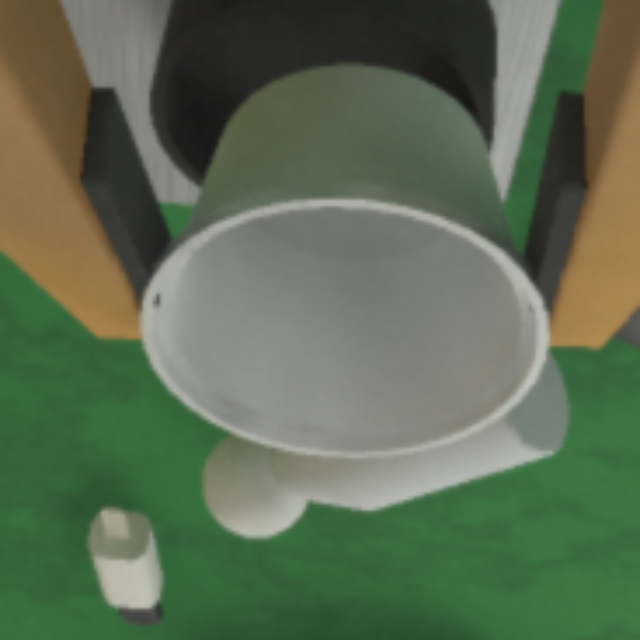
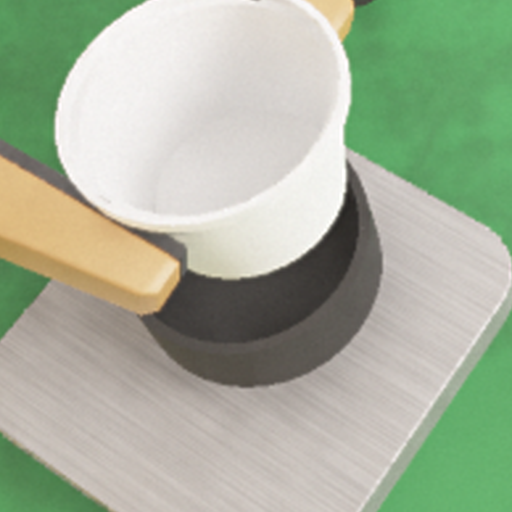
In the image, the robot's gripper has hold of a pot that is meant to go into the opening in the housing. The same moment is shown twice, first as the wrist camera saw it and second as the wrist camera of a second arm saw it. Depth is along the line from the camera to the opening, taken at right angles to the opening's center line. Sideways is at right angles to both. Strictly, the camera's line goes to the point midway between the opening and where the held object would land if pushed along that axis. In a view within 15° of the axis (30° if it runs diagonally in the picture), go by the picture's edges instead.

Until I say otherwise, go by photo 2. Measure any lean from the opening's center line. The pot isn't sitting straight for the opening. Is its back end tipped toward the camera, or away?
Away
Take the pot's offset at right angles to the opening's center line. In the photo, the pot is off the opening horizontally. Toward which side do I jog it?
The left side
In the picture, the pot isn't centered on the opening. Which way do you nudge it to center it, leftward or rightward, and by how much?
Leftward, 3 mm
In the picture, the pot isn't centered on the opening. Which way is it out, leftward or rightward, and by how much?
Rightward, 3 mm
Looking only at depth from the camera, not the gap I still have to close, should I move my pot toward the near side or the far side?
Toward the near side.
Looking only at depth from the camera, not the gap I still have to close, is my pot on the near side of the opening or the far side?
It's on the far side.
